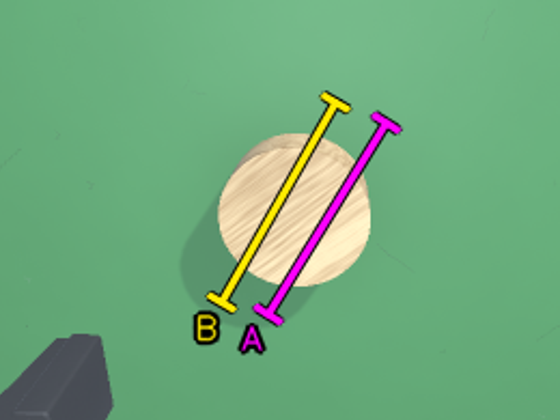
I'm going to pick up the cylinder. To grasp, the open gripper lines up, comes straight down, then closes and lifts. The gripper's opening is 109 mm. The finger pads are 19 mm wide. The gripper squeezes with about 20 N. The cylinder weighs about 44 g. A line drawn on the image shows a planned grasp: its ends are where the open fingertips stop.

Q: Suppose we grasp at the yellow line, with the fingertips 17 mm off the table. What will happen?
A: It's held firmly, and lifts cleanly.
